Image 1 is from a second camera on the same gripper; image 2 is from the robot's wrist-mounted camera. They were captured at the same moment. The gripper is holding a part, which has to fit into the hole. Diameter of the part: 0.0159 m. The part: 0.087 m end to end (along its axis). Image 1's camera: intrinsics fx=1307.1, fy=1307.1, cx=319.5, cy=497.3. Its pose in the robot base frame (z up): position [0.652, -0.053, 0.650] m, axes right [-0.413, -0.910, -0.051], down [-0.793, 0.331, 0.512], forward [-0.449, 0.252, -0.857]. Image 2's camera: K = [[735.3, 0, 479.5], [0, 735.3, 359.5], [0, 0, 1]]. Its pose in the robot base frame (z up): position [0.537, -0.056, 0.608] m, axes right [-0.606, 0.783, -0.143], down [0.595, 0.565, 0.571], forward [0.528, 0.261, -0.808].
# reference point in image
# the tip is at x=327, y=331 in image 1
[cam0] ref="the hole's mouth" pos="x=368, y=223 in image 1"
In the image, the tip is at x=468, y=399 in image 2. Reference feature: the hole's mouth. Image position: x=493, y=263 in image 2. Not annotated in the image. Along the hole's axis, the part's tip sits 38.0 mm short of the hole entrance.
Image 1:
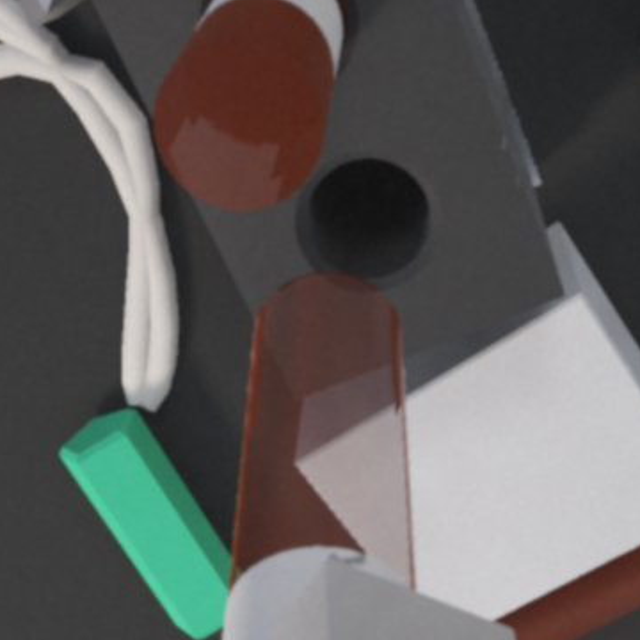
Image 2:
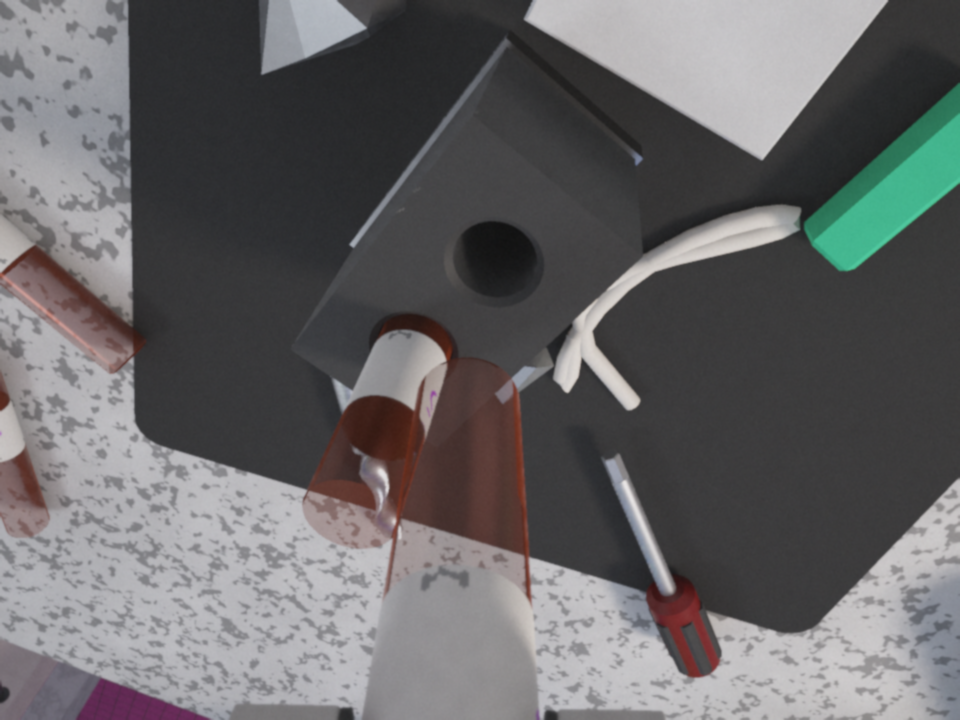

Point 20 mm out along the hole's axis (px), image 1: x=365, y=278
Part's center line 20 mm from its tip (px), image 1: x=325, y=444
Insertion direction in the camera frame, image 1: [0.05, -0.51, 0.86]
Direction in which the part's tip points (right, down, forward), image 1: [0.02, -0.65, 0.76]
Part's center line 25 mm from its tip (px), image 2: x=462, y=504
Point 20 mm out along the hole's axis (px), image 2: x=478, y=317
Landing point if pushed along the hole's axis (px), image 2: x=498, y=280
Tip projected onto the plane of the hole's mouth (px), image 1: x=340, y=216
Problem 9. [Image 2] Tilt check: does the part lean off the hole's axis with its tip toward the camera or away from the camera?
Away
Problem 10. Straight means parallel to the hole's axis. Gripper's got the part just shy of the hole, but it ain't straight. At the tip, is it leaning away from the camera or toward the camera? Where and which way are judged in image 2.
Away
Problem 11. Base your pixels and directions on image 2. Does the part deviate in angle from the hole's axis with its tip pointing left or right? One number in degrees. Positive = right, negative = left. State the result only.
-6
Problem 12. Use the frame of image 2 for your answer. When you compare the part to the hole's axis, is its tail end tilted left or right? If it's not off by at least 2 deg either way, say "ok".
Right
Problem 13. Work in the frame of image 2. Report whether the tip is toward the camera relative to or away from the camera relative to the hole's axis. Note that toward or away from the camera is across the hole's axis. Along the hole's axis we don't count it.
Away
